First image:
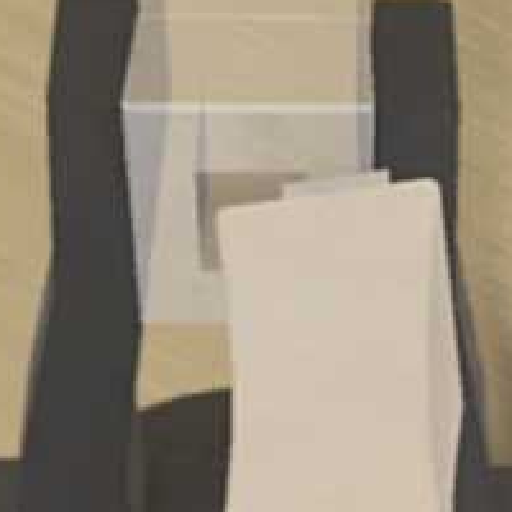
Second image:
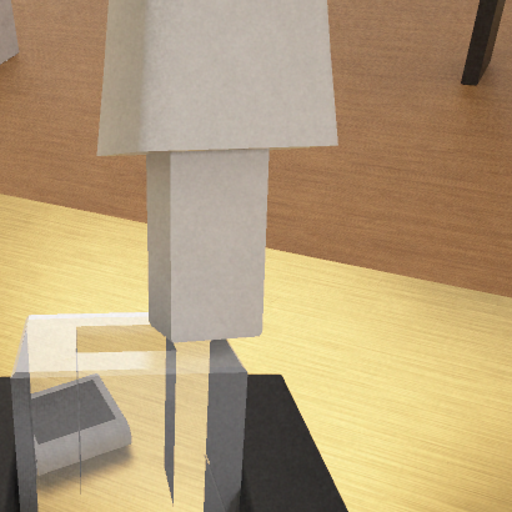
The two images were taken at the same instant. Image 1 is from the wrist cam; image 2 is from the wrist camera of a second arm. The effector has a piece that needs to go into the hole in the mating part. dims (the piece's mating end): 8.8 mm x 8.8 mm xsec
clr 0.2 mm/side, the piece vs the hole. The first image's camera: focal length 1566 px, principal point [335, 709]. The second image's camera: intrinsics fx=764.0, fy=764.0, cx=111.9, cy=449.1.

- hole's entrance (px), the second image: [123, 337]
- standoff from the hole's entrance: 0.0005 m
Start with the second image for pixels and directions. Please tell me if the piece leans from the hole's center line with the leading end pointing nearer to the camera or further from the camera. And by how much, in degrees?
4 deg nearer
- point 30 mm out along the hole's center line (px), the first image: [242, 431]
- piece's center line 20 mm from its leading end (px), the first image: [344, 340]
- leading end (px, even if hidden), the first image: [342, 224]
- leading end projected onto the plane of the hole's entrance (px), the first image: [342, 222]
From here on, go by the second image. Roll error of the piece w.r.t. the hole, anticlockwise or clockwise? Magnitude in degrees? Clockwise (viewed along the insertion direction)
9 deg anticlockwise
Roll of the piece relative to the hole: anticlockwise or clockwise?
anticlockwise
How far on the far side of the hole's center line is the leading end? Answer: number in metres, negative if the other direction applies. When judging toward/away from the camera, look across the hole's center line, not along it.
0.0008
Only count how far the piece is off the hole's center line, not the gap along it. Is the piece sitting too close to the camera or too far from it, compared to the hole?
Too far
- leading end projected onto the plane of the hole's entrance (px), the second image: [202, 335]
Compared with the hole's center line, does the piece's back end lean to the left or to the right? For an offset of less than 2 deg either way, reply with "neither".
neither
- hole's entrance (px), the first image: [251, 222]
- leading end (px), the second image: [203, 331]
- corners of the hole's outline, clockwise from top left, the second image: [76, 326], [166, 324], [176, 350], [75, 353]
